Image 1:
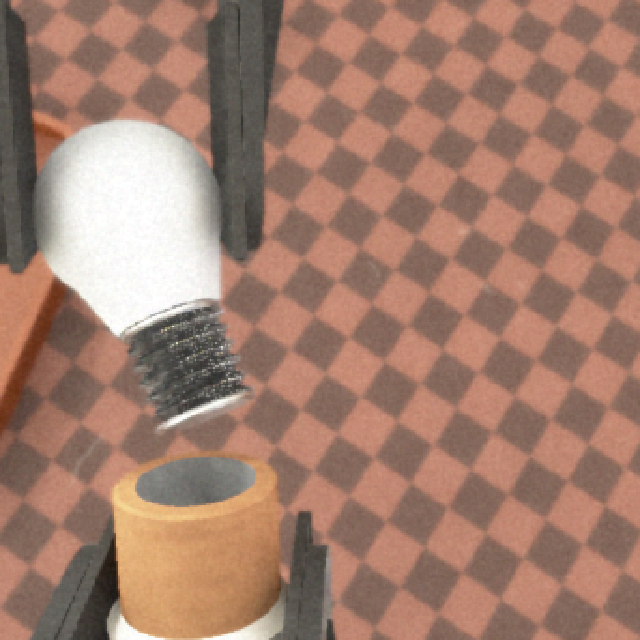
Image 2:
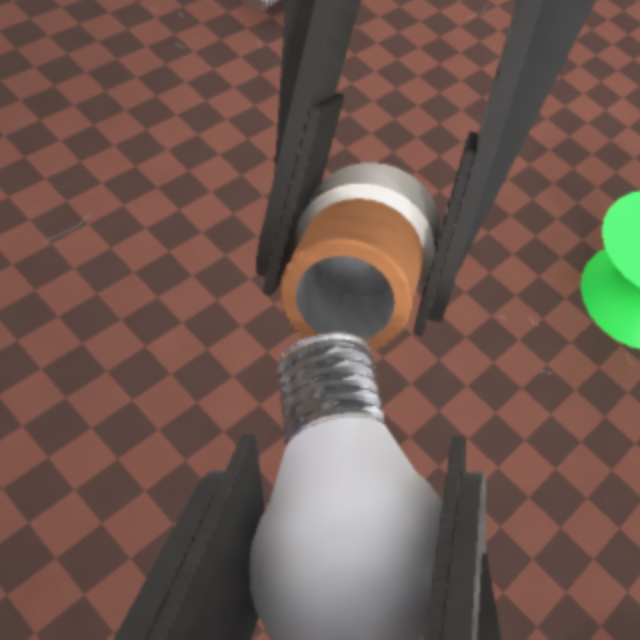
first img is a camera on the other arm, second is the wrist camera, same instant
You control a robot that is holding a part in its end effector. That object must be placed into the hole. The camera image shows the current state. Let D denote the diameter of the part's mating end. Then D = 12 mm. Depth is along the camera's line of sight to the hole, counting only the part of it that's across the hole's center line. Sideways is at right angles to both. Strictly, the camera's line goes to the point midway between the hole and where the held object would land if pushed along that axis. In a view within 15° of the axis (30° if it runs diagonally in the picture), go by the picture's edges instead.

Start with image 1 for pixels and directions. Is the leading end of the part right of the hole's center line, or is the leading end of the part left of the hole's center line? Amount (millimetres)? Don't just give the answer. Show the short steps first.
Leading end at [208, 416], hole at [196, 480]
Gap along the axis ≈ 4.9 mm
Pushed straight in, it lands at [210, 458]
Its miss has a component of 14.8 px right
Scale that way ≈ 9.37 px/mm
Offset = 14.8 / 9.37 = 1.6 mm
Answer: 1.6 mm right
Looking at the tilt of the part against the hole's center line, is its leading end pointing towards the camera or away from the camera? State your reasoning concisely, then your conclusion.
If it were straight, the part would be seen about 71° from end-on
It's seen about 95° from end-on
Its rear end leans 95 - 71 = 24° away from the camera, so its leading end points towards the camera
Answer: Towards
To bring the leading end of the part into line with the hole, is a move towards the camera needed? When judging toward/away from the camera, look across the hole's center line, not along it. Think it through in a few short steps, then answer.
Image 1: leading end at [208, 416], hole at [196, 480]
Image 2: leading end at [325, 358], hole at [345, 299]
Let g be the gap along the axis, d the offset away from image 1's camera, and s the offset to the right in image 1
s ≈ 1.6 mm
In image 1 it looks 6.7 mm out along the axis: 0.92 g + 0.39 d = 6.7
In image 2 it looks 7.6 mm out along the axis: 0.53 g + 0.81 d + 0.26 s = 7.6
Solving: g = 4.9 mm, d = 5.7 mm
Answer: Yes
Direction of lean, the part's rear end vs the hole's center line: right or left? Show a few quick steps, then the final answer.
Leading end at [208, 416]
30 mm back along its center line: [116, 178]
If it were straight, that would be at [195, 146]
The difference has a component of 84.2 px left
At about 9.2 px/mm, that's 84.2 / 9.2 = 9.2 mm
Its rear end leans asin(9.2 / 30) = 18° that way, so its leading end points right
Answer: Left
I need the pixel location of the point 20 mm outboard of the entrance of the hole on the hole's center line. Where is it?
[186, 294]
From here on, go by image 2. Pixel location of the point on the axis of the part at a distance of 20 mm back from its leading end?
[346, 509]
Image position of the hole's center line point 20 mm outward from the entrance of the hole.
[309, 393]
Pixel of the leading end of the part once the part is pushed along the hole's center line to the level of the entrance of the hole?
[333, 336]
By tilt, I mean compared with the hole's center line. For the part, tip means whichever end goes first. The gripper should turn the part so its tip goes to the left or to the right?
So the tip goes to the right.
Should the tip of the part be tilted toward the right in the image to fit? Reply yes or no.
yes
